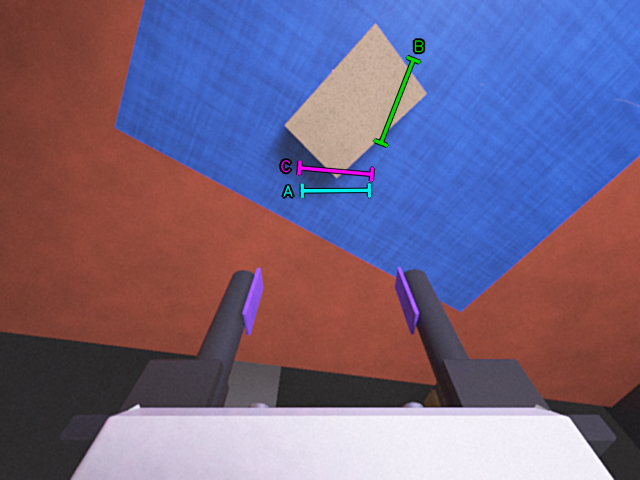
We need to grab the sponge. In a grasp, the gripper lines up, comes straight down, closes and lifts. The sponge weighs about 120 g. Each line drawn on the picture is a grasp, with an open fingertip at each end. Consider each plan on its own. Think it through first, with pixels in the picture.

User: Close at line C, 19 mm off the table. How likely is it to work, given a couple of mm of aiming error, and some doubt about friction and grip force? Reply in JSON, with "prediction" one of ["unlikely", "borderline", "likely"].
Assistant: Open fingertips: (299, 167) and (371, 174)
Way in: clear.
The fingers overlap it by 7 mm from their tips.
They meet a corner or a slope.
That's too steep for friction to hold.
Answer: {"prediction": "unlikely"}

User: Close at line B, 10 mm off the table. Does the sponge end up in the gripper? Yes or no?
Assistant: Open fingertips: (380, 142) and (413, 59)
Way in: clear.
The fingers overlap it by 16 mm from their tips.
They meet a corner or a slope.
That's too steep for friction to hold.
Answer: No
